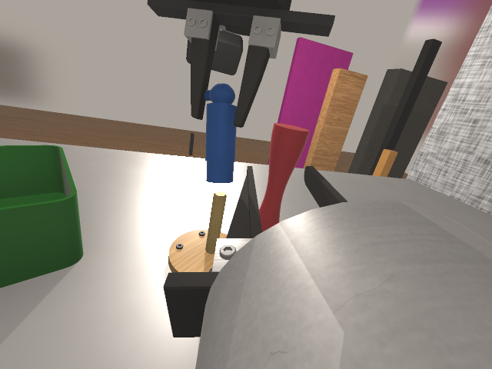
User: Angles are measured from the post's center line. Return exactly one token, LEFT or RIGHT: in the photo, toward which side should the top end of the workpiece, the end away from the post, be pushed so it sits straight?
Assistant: RIGHT
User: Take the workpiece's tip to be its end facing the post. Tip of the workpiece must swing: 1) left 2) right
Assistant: 1
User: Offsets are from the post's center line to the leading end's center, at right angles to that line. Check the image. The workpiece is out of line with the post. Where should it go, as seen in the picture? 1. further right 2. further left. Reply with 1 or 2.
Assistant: 1
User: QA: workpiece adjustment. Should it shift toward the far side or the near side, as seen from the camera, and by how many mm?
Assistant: Far side, 7 mm
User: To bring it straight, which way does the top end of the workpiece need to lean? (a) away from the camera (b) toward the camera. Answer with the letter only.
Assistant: b
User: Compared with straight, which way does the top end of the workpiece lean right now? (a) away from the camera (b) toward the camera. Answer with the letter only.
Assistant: a
